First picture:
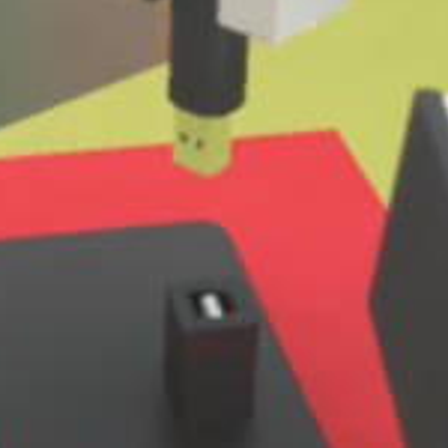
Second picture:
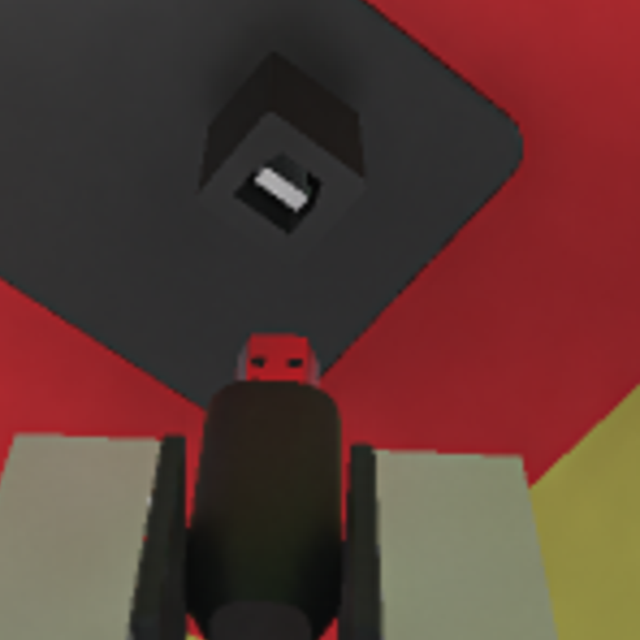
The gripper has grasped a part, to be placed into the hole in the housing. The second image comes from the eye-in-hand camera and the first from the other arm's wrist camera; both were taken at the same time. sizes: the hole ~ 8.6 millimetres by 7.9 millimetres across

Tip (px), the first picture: (204, 162)
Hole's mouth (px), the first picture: (212, 302)
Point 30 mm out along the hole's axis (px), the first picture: (220, 165)
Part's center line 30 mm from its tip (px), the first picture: (210, 5)
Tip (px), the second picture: (277, 365)
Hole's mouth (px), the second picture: (281, 191)
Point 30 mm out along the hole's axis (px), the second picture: (279, 313)
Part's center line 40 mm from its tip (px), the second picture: (260, 627)
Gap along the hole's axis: 32.5 mm
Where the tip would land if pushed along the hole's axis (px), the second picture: (279, 226)
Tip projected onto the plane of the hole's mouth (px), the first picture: (196, 313)

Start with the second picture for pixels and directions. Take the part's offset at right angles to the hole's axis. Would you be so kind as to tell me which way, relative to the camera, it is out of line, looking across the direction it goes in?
Away from the camera

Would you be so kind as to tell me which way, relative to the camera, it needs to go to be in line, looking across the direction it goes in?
Toward the camera

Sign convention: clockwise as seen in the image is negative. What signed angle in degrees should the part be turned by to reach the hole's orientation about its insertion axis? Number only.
-36

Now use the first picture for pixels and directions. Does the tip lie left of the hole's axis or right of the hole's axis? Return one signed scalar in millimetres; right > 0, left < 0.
-2.9
